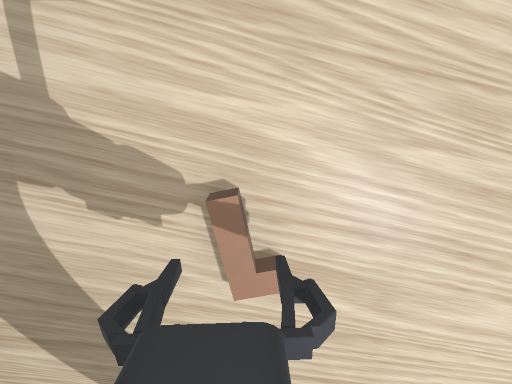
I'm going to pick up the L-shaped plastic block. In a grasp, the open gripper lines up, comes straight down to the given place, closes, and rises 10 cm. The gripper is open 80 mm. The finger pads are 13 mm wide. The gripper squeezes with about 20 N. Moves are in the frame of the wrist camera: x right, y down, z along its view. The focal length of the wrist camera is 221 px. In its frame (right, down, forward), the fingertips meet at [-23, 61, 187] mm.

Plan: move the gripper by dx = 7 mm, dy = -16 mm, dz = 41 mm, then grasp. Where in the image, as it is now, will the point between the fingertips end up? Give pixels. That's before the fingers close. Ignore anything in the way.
[240, 235]

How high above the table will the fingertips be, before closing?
8 mm

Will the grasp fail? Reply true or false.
false
